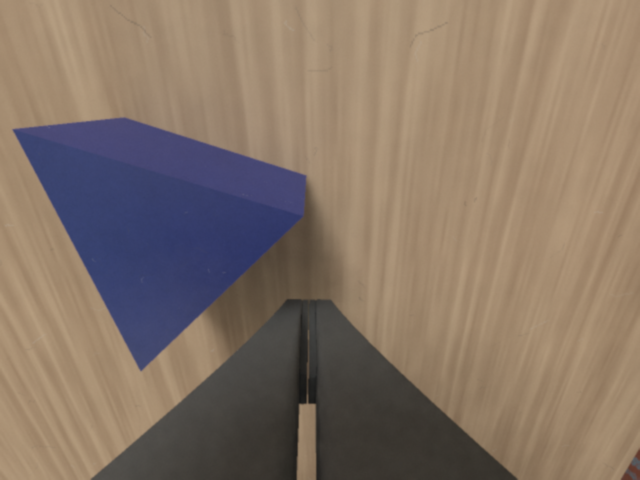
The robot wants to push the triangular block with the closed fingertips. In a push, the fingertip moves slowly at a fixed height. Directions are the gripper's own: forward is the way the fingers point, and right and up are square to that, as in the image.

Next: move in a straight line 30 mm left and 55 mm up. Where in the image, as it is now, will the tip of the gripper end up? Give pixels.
(192, 134)

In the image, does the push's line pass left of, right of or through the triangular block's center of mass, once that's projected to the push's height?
Right of it

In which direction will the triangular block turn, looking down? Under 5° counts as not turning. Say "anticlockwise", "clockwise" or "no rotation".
anticlockwise

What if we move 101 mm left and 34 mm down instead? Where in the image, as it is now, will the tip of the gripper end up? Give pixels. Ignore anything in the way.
(27, 387)
